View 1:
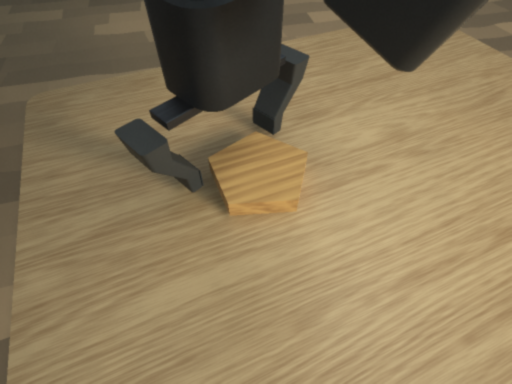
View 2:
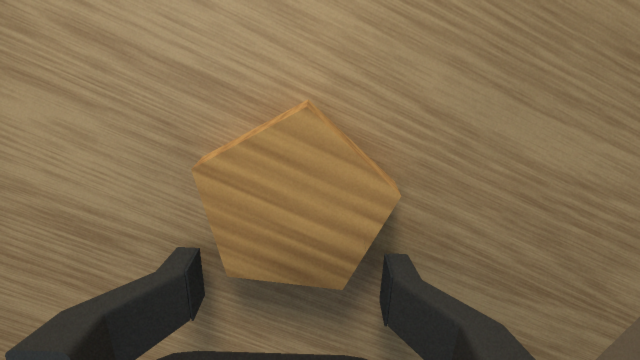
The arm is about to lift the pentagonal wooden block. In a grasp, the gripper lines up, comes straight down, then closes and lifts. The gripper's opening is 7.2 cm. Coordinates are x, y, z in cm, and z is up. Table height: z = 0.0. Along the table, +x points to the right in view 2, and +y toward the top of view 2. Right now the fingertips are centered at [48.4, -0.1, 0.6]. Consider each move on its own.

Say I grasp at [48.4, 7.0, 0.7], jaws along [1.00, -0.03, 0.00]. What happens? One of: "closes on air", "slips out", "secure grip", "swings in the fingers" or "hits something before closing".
slips out

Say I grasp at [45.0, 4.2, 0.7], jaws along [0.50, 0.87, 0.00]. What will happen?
It slips out as the fingers close.

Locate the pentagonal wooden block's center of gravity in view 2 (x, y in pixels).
[295, 205]

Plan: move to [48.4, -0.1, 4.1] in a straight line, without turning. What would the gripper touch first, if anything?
Nothing

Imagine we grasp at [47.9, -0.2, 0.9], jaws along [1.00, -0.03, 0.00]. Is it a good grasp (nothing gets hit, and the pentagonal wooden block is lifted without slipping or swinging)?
Yes.

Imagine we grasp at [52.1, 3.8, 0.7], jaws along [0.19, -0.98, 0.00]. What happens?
A finger catches its edge, and pushes it aside.

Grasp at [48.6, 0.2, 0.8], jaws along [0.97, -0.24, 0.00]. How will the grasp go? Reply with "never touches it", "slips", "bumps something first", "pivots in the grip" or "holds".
holds

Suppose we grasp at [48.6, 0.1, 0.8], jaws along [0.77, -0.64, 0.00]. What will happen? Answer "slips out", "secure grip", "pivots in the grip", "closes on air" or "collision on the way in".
collision on the way in

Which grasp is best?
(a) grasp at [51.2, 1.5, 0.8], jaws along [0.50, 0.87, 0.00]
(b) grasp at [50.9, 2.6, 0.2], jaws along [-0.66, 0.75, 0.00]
(a)

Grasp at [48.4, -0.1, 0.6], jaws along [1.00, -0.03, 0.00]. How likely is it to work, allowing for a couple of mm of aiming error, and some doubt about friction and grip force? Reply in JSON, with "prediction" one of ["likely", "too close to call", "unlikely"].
{"prediction": "likely"}

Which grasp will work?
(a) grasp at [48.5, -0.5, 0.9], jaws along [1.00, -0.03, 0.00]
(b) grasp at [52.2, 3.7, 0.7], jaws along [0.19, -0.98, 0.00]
(a)

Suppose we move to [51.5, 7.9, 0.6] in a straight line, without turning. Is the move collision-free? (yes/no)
no

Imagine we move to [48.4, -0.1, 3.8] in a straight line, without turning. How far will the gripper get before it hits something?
All the way
